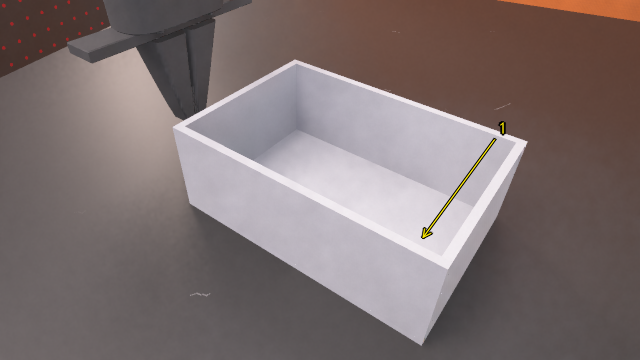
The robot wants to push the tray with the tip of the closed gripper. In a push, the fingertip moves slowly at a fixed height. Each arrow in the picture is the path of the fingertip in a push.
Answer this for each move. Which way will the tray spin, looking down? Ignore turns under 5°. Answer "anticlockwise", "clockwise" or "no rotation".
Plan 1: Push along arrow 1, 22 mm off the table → clockwise
